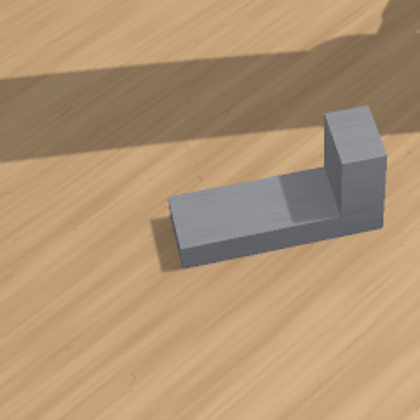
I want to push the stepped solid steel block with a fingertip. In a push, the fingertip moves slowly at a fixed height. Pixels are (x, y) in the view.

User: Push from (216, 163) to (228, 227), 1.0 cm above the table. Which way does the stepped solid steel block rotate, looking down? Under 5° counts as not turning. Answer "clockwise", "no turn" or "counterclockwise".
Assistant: counterclockwise
